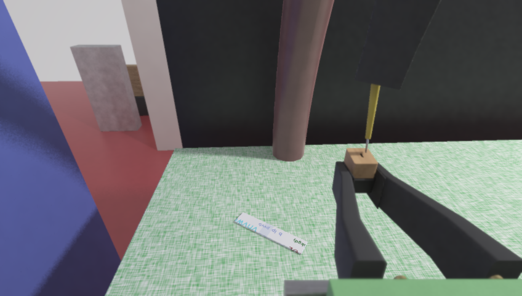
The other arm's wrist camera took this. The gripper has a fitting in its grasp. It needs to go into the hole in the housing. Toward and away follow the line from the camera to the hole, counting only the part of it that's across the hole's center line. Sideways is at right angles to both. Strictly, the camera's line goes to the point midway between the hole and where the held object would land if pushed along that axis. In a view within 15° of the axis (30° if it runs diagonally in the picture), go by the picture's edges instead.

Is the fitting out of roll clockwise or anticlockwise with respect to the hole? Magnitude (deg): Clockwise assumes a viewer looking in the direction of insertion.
Can't tell exactly from this view: probably between 41 degrees clockwise and 17 degrees anticlockwise. A closer look or another angle would help.
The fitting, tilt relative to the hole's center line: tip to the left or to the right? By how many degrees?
Right, 5 degrees
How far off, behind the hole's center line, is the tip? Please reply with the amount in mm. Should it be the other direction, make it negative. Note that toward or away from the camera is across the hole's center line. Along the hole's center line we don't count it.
3.9
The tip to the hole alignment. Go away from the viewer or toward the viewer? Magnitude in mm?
Toward, 3.9 mm
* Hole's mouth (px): (361, 155)
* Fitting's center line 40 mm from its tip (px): (374, 93)
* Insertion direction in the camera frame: [0.00, 0.84, 0.54]
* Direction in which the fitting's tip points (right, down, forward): [0.11, 0.84, 0.54]
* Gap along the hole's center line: 1.6 mm
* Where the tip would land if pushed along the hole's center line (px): (365, 153)
